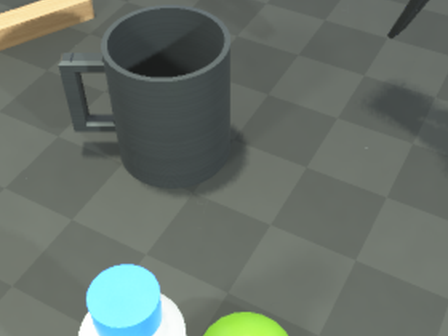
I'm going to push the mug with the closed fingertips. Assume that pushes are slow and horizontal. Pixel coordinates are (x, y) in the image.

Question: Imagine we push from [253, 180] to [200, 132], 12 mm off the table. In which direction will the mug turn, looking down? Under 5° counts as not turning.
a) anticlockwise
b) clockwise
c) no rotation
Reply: a
